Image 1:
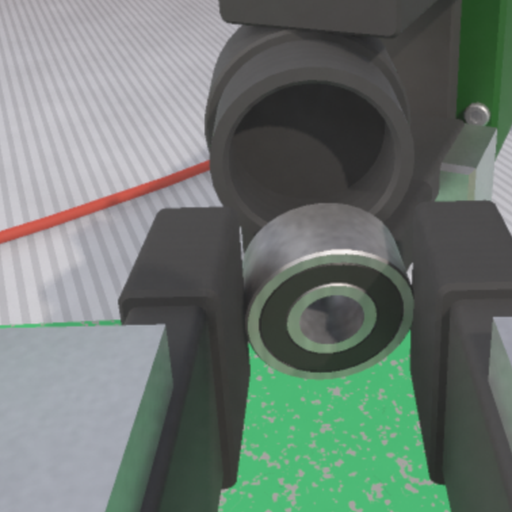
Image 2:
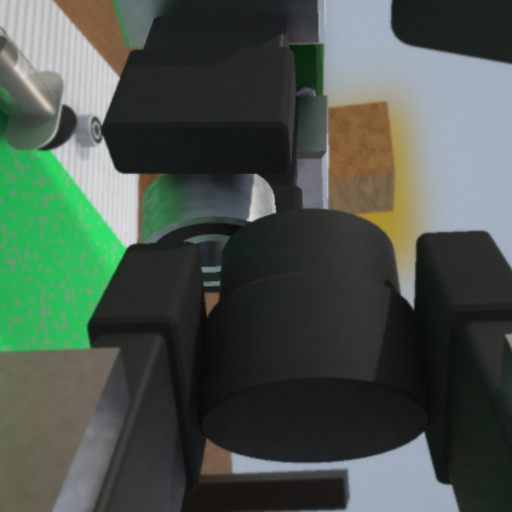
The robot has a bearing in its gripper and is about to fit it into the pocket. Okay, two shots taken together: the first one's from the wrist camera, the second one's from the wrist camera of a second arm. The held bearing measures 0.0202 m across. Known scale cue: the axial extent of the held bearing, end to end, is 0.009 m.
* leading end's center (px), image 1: (320, 268)
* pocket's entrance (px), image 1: (312, 164)
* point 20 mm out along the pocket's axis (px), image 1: (324, 258)
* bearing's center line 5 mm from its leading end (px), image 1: (326, 294)
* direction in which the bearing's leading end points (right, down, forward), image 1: [-0.14, -0.49, 0.86]
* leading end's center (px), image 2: (210, 254)
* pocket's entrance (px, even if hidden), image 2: (308, 261)
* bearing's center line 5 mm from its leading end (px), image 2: (209, 225)
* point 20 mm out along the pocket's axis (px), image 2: (303, 159)
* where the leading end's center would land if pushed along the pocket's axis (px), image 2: (210, 263)
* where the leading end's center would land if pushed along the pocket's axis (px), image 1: (319, 260)

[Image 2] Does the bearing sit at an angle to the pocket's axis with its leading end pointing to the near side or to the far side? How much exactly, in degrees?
4° to the far side

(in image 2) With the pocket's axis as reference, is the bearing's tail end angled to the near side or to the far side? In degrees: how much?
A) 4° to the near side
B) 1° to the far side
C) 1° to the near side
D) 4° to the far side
A

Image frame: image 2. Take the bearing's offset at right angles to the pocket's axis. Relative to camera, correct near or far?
Near

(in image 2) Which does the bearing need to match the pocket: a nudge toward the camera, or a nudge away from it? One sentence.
It needs a nudge toward the camera.

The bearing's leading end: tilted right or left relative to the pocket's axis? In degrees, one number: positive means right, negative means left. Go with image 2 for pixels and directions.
5

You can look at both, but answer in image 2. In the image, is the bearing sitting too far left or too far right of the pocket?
Left

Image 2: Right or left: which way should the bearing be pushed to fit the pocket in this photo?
It should be pushed to the right.

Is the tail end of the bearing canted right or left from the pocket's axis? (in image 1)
right

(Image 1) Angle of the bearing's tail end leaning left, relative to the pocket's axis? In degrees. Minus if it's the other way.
-4

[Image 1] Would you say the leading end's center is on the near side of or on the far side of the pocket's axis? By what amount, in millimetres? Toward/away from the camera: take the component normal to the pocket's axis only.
14.2 mm to the far side

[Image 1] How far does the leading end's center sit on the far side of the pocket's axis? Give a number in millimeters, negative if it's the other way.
14.2
